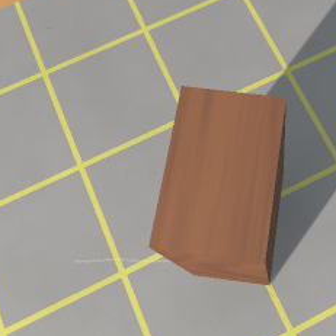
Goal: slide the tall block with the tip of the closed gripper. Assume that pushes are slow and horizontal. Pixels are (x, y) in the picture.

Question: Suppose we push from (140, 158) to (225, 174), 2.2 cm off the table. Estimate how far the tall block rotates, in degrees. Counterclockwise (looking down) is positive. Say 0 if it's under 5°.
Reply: -28
